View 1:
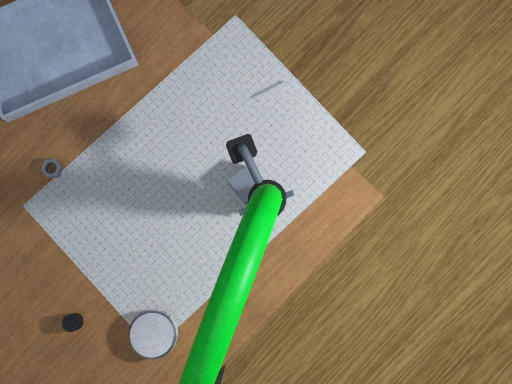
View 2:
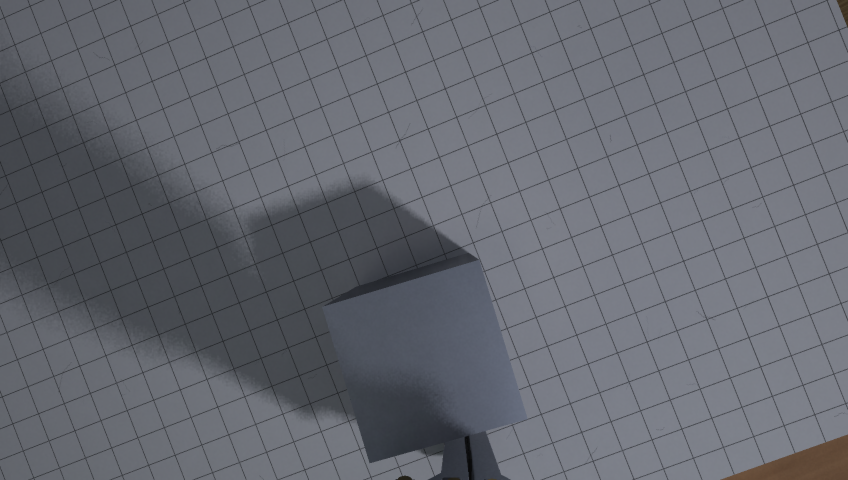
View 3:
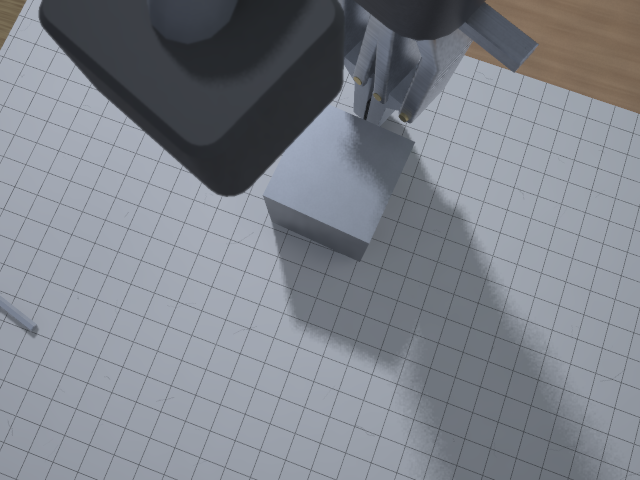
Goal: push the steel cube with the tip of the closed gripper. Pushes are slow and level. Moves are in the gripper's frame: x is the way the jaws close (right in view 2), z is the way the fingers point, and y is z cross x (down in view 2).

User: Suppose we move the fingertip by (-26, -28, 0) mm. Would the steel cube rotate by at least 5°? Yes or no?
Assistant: Yes
